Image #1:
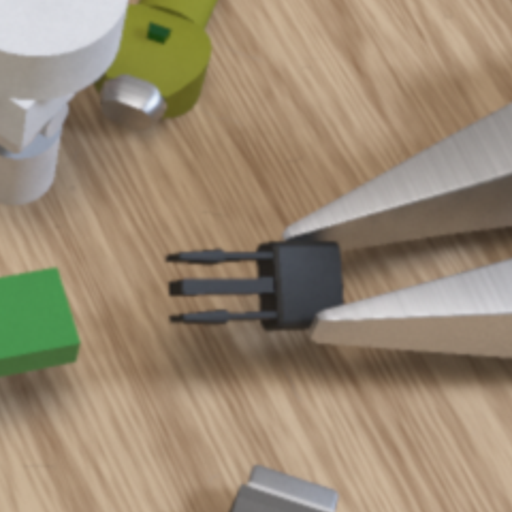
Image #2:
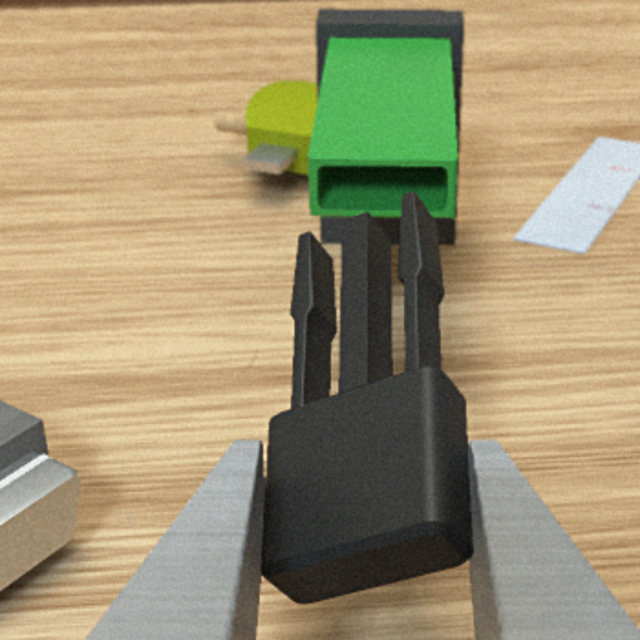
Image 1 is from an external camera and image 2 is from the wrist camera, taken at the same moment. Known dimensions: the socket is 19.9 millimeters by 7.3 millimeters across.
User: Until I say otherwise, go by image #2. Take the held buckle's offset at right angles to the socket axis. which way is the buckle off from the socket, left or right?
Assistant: left

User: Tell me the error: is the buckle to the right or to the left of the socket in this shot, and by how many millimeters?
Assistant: To the left, 1.8 millimeters

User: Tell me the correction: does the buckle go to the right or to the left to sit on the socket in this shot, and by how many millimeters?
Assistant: To the right, 1.8 millimeters

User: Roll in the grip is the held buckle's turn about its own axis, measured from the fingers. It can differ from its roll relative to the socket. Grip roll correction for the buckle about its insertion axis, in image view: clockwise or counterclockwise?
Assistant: clockwise

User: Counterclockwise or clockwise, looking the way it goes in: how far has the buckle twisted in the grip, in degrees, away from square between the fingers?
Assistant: counterclockwise, 28 degrees

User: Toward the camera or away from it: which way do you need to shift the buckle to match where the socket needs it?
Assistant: Away

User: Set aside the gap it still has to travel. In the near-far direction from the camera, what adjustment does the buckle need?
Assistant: Move it farther from the camera.

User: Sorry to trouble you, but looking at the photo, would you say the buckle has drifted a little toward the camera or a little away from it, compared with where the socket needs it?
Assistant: toward

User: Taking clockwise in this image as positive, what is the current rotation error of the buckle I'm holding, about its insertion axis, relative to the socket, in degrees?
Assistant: -28°

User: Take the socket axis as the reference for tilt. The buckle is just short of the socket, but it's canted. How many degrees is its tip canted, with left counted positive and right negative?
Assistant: +3°

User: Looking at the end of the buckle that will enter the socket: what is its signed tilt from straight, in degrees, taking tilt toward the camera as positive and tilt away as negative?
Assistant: 20°

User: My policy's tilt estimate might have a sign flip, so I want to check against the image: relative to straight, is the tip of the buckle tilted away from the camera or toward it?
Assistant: The tip is tilted toward the camera.
